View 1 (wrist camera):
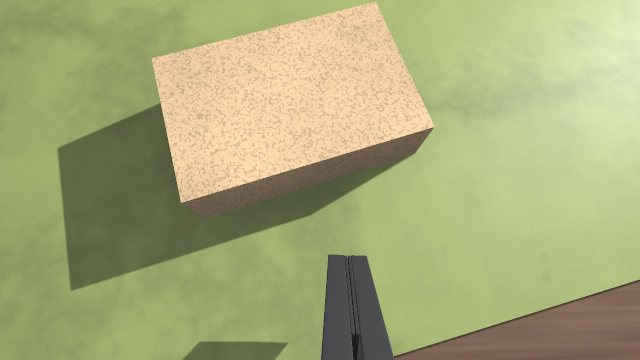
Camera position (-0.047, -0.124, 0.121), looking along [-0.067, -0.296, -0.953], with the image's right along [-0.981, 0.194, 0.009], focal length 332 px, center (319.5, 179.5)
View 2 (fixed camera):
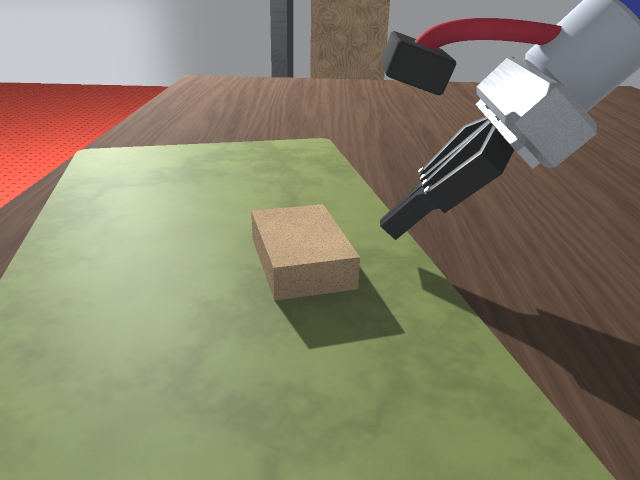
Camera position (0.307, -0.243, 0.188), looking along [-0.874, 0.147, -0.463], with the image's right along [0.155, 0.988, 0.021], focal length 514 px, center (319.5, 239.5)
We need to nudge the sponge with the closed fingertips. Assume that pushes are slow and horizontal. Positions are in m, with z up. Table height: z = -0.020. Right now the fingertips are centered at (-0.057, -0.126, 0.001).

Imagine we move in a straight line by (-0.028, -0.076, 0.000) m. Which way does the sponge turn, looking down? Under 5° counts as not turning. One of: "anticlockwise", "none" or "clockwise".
anticlockwise

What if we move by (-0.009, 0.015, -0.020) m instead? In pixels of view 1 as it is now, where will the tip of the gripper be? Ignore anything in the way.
(372, 312)
